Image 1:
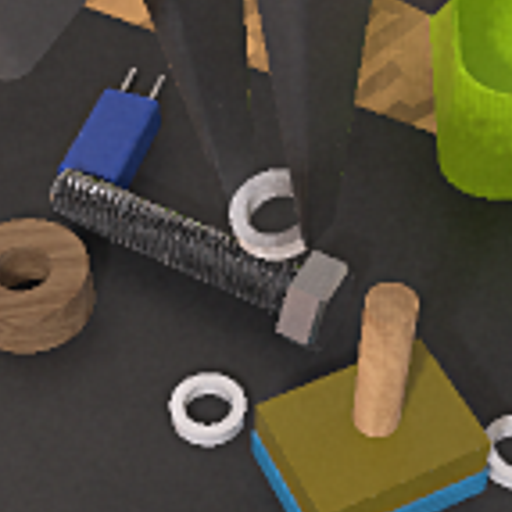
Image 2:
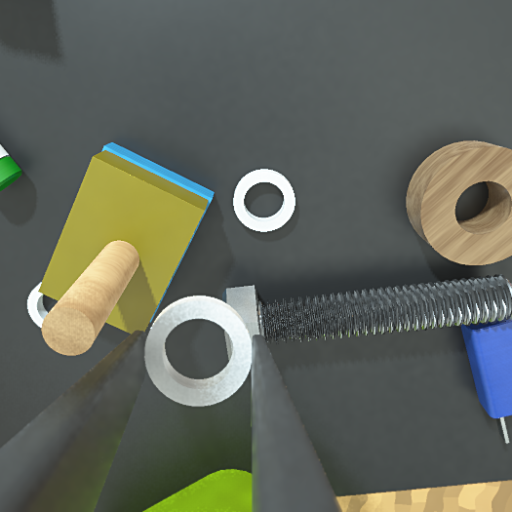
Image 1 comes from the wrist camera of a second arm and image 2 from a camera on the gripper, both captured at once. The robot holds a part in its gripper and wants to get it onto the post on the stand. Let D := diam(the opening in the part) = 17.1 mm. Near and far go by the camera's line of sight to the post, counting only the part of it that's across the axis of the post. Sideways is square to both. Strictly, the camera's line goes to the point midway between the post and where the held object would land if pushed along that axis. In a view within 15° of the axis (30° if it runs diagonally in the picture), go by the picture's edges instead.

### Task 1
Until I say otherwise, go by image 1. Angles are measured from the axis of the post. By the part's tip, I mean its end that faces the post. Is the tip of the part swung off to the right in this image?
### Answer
Yes.

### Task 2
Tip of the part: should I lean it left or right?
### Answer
Left.

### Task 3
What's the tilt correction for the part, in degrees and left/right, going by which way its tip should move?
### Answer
11° left

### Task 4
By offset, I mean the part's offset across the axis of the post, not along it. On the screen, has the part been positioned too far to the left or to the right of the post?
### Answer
It has been positioned too far to the left.

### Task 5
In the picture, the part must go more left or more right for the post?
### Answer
More right

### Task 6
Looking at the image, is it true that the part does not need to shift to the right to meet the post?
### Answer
No

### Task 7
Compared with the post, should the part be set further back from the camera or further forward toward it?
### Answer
Further forward

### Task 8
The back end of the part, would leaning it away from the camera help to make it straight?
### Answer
Yes

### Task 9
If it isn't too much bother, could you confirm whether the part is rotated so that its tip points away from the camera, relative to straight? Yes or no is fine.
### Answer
Yes
